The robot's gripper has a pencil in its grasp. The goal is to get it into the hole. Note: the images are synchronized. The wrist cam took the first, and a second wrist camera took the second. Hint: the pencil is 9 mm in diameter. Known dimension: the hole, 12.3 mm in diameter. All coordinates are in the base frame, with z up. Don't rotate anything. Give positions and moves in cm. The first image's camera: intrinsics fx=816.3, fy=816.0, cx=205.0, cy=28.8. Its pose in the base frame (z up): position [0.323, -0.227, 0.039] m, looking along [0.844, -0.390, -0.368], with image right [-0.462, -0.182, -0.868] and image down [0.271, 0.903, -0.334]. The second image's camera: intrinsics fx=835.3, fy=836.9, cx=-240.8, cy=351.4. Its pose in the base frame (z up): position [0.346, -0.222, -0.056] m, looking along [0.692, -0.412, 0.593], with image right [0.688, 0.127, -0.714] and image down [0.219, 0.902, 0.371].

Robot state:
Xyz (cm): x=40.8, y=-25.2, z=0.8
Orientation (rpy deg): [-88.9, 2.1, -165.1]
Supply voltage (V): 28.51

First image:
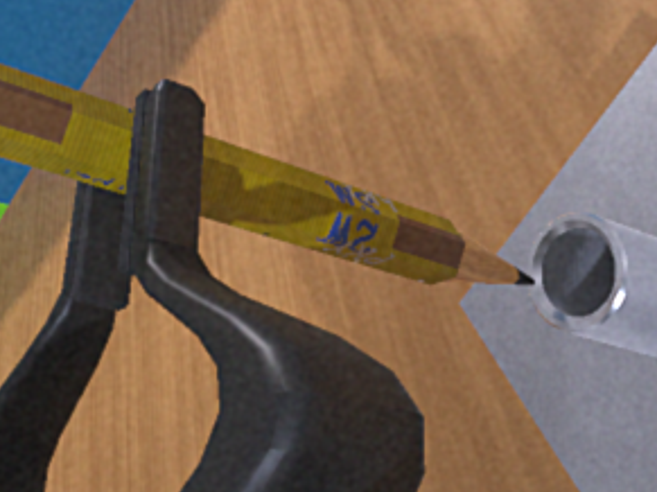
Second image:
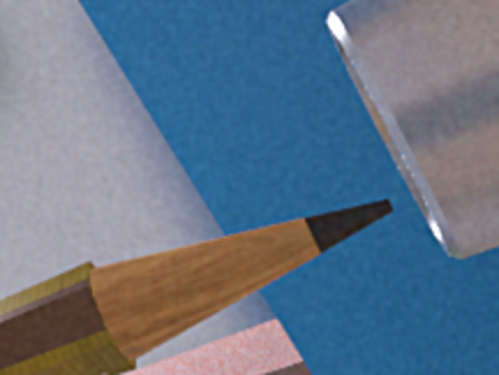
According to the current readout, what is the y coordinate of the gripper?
-25.2 cm
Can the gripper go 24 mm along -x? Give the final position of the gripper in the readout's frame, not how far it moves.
x=38.4, y=-25.2, z=0.8
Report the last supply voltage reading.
28.51 V
